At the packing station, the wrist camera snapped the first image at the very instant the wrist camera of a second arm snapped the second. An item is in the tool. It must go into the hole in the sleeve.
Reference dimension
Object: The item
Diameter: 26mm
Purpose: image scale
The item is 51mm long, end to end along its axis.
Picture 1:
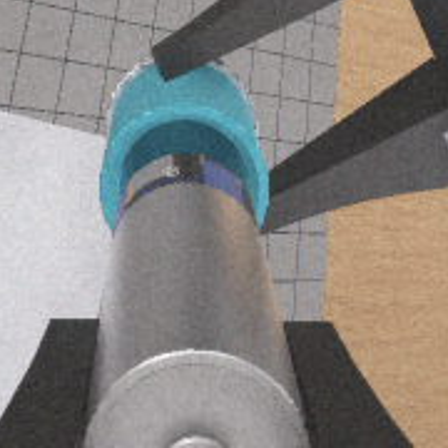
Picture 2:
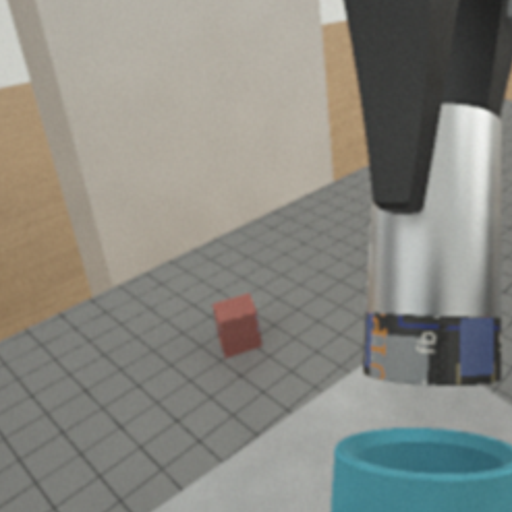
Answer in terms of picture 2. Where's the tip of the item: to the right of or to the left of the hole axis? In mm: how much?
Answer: 0.0 mm
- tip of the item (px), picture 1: (185, 222)
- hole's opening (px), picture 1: (183, 189)
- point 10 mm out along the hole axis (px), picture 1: (185, 216)
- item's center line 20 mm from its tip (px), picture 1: (188, 293)
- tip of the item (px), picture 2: (431, 376)
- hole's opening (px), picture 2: (429, 448)
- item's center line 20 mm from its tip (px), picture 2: (434, 268)
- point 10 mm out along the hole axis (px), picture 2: (431, 390)
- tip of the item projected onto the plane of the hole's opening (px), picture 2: (429, 448)
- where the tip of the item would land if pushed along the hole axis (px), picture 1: (183, 189)
